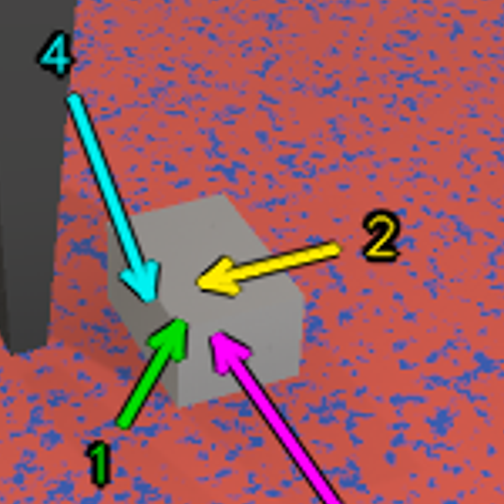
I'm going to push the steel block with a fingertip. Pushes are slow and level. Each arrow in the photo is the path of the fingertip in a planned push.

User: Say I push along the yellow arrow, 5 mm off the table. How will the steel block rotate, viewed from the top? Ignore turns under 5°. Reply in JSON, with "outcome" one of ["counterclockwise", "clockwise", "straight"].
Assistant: {"outcome": "counterclockwise"}
